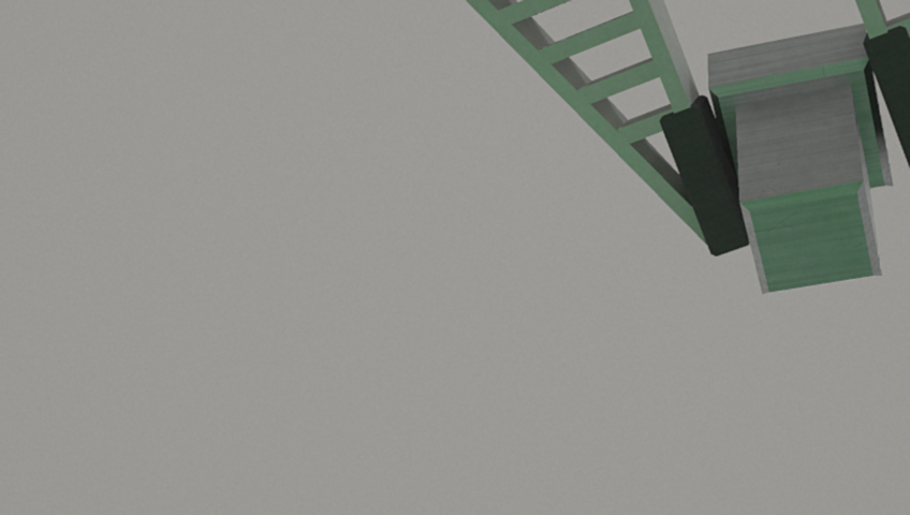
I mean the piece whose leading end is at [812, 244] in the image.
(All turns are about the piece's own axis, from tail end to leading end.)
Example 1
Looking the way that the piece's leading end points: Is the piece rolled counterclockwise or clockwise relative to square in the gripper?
counterclockwise
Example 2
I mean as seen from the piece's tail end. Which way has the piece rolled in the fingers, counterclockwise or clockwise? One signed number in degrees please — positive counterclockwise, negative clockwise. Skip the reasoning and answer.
+10
